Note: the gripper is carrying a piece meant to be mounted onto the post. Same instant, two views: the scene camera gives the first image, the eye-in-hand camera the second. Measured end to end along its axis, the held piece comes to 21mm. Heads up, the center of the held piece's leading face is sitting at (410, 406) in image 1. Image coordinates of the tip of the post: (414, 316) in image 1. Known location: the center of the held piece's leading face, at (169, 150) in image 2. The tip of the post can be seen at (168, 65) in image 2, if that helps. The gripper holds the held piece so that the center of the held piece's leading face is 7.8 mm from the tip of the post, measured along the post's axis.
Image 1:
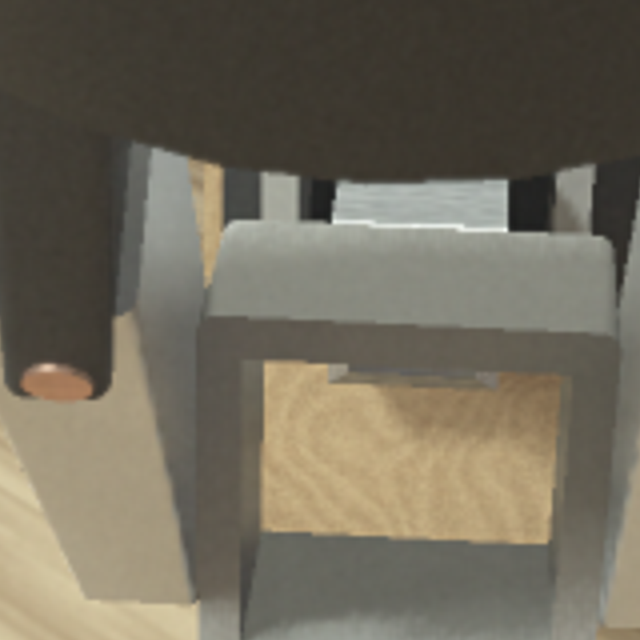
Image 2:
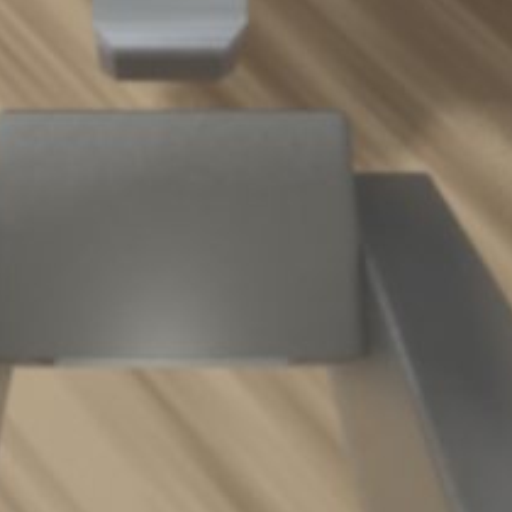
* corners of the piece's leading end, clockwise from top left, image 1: (222, 217), (615, 234), (585, 582), (222, 563)
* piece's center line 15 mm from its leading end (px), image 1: (403, 483)
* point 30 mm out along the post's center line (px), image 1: (400, 465)
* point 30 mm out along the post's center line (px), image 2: (170, 377)
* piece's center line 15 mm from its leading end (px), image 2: (170, 300)
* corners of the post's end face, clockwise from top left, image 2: (112, 47), (226, 47), (219, 81), (116, 81)
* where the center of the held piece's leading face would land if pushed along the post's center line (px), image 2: (169, 80)
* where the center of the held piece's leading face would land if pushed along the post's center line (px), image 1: (413, 369)
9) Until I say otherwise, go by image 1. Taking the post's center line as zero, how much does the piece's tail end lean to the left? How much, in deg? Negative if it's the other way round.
0.1
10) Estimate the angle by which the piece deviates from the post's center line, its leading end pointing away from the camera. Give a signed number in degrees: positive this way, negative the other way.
0.0
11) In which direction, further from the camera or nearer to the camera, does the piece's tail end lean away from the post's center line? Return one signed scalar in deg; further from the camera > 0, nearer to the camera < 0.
0.0
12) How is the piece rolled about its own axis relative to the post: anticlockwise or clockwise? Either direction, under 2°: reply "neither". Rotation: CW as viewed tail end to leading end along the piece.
neither
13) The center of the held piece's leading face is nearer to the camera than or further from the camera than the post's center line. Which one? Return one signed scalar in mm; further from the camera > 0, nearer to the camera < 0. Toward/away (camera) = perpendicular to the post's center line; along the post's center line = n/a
5.0
